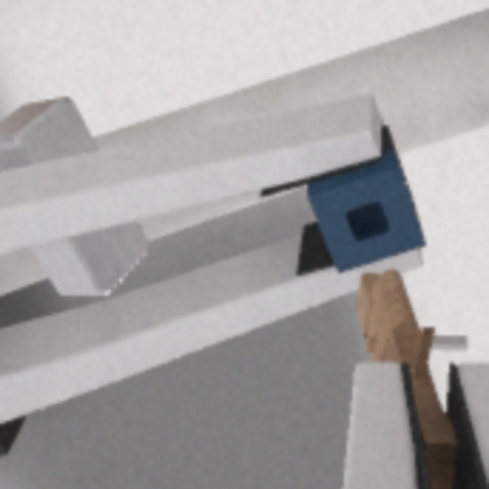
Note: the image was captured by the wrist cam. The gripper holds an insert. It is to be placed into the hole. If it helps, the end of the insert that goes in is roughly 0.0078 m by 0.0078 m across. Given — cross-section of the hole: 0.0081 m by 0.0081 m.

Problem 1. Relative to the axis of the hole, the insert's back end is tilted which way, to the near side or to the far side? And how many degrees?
0°
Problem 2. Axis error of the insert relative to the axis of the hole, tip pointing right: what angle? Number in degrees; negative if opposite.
-4
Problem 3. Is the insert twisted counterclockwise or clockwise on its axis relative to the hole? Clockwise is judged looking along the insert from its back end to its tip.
Clockwise
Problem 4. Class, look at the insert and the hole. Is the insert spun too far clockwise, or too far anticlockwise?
clockwise
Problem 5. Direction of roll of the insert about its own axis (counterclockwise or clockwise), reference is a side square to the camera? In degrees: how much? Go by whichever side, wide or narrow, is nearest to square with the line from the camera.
22° clockwise
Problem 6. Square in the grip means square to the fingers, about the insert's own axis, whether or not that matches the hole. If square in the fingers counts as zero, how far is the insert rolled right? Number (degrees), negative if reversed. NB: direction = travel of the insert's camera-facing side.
6
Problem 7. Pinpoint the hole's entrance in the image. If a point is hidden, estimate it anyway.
(368, 221)
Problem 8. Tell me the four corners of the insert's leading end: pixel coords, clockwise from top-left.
(360, 271), (401, 273), (395, 309), (355, 307)
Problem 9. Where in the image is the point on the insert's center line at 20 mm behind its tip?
(397, 355)
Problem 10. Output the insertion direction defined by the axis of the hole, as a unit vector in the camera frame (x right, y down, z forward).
[-0.02, -0.43, 0.90]
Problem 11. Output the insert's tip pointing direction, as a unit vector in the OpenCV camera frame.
[-0.08, -0.41, 0.91]
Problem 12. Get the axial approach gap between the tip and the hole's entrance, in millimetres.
26.8
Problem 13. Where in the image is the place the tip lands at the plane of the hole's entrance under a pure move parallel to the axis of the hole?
(366, 220)
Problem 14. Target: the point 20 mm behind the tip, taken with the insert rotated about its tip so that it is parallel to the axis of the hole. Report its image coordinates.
(390, 357)
